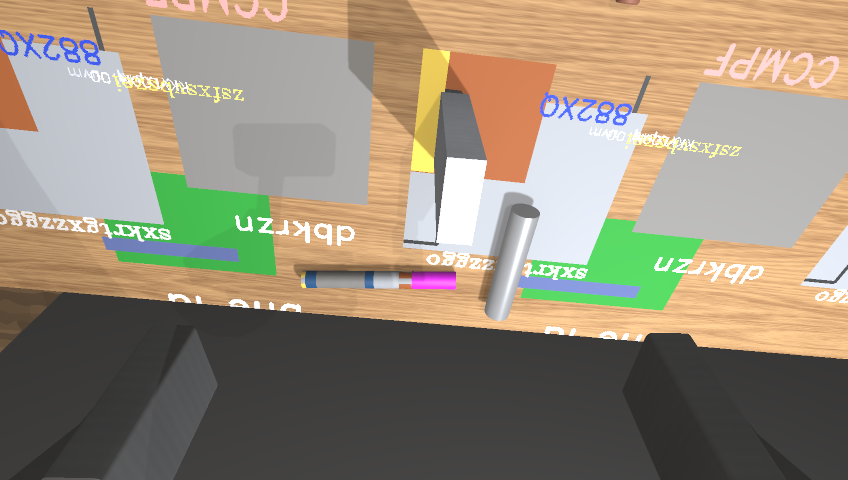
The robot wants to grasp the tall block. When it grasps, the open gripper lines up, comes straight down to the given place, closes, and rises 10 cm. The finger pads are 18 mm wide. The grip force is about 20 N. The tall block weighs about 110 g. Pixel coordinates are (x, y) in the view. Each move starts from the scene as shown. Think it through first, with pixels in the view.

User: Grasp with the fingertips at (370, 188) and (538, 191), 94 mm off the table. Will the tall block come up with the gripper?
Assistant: Way in: clear.
The fingers overlap it by 20 mm from their tips.
Width at the pads: 21 mm
Once gripped, the pads press on it head-on.
Weight: about 110 g
Center of mass: (454, 159), 2 mm horizontally from the middle of where it's gripped
The pads can hold that.
Answer: Yes

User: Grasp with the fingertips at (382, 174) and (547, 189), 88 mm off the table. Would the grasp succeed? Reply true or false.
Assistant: Way in: clear.
The fingers overlap it by 26 mm from their tips.
Width at the pads: 21 mm
Once gripped, the pads press on it head-on.
Weight: about 110 g
Center of mass: (454, 159), 1 mm horizontally from the middle of where it's gripped
The pads can hold that.
Answer: true

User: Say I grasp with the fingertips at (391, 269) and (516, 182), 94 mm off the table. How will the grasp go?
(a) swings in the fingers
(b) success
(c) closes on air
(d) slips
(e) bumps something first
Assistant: Way in: clear.
The fingers overlap it by 20 mm from their tips.
They meet a corner or a slope.
That's too steep for friction to hold.
Answer: d

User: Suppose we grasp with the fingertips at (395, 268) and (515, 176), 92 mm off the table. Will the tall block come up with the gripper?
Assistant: Way in: clear.
The fingers overlap it by 22 mm from their tips.
They meet a corner or a slope.
That's too steep for friction to hold.
Answer: No.

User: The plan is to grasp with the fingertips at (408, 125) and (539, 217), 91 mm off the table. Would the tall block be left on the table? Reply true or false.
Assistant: Way in: clear.
The fingers overlap it by 23 mm from their tips.
Width at the pads: 31 mm
Once gripped, the pads press on it head-on.
Weight: about 110 g
Center of mass: (454, 159), 14 mm horizontally from the middle of where it's gripped
The pads can hold that.
Answer: false
